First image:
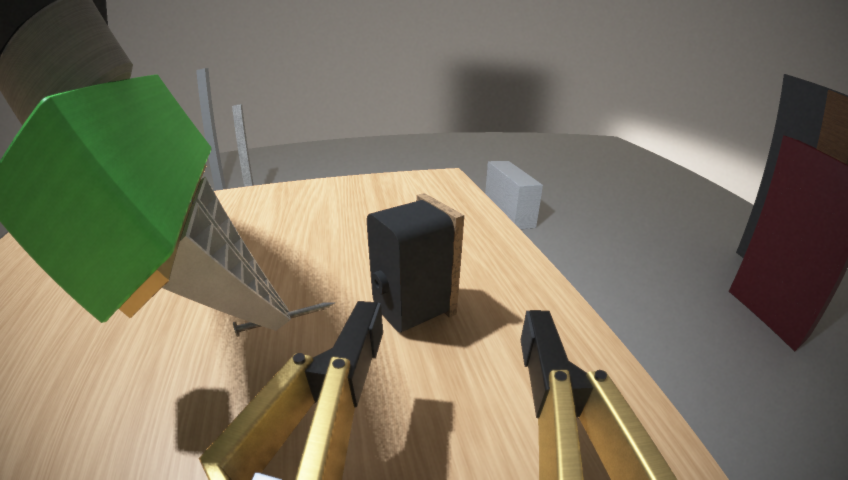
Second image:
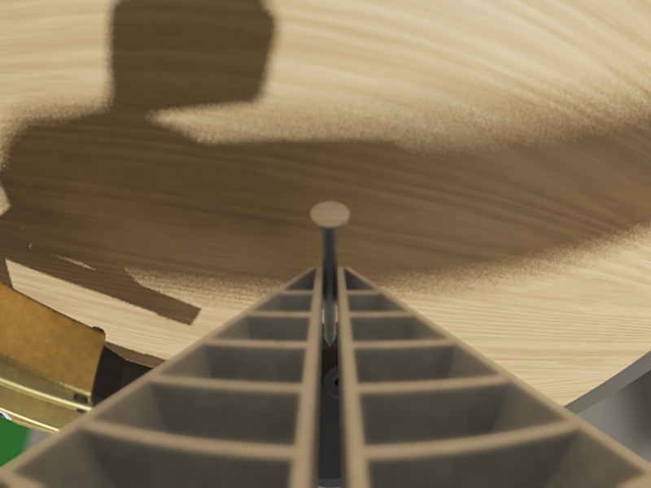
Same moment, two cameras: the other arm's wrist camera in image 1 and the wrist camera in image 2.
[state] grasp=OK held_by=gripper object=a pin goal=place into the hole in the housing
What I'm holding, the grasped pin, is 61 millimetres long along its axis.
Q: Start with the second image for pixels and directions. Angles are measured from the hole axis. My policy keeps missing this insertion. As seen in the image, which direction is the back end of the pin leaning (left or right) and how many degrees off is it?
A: Right, 9 degrees
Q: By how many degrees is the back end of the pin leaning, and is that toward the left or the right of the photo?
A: 9°, toward the right.
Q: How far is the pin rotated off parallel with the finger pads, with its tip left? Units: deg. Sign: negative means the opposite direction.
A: 0
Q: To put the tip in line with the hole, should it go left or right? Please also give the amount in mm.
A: Left, 1.0 mm
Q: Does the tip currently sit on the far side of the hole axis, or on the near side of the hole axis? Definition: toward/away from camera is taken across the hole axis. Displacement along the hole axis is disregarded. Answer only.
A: Far side
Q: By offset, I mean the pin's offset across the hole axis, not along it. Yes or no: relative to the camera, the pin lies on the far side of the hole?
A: Yes
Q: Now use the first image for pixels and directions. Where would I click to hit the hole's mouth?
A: (376, 283)
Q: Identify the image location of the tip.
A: (335, 302)
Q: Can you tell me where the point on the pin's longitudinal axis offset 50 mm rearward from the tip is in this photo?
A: (252, 324)
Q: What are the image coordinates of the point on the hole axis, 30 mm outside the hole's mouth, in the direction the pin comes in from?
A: (330, 300)
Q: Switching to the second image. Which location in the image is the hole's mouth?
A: (339, 380)
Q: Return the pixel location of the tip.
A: (329, 344)
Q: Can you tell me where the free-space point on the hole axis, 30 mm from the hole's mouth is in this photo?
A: (328, 349)
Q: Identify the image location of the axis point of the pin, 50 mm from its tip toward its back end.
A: (330, 246)
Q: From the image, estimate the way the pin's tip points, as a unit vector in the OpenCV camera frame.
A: [0.00, 0.69, 0.73]
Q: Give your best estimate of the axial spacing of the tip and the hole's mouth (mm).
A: 27.6 mm
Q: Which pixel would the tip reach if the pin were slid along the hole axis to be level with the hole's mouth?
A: (339, 374)
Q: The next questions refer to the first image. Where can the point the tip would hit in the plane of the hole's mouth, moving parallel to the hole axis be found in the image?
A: (376, 287)
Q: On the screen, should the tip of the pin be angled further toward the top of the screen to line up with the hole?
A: Yes
